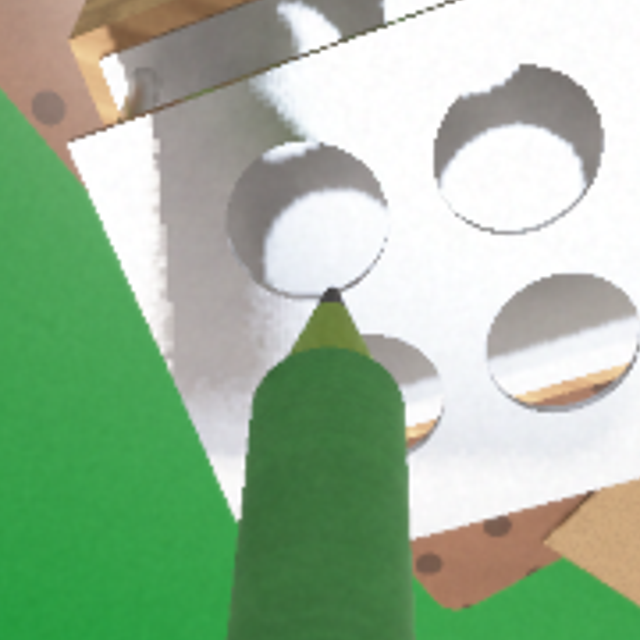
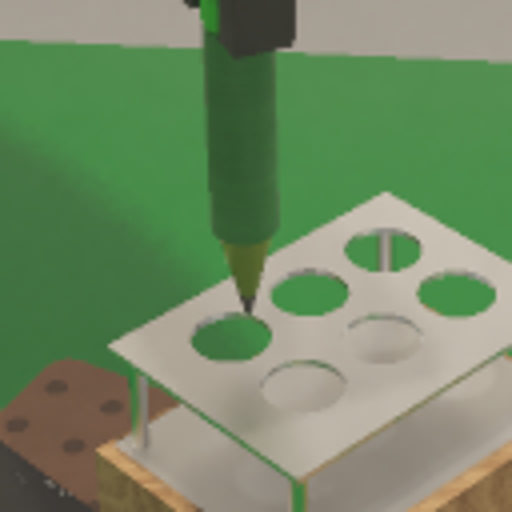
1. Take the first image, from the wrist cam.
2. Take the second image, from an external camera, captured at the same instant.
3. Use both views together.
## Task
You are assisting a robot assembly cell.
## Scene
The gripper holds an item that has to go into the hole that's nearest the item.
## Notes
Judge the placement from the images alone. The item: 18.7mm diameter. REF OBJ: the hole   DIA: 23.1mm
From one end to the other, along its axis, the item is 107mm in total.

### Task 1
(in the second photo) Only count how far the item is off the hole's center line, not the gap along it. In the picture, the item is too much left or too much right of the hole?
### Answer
Too much right

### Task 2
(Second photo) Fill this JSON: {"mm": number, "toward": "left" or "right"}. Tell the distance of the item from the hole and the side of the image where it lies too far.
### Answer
{"mm": 5.1, "toward": "right"}

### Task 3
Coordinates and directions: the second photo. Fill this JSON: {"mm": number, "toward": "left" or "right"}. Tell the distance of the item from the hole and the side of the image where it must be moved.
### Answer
{"mm": 5.1, "toward": "left"}

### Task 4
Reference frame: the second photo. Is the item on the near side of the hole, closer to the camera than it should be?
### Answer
Yes

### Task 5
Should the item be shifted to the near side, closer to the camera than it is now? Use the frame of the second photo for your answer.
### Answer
No

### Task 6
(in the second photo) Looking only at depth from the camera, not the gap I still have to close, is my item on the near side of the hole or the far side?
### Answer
It's on the near side.

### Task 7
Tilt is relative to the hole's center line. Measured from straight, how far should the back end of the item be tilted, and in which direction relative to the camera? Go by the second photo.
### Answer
3°, away from the camera

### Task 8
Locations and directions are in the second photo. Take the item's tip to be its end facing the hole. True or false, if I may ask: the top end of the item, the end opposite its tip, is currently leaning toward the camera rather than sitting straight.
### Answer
True

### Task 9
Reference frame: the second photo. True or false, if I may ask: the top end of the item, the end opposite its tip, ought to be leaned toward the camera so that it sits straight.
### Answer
False
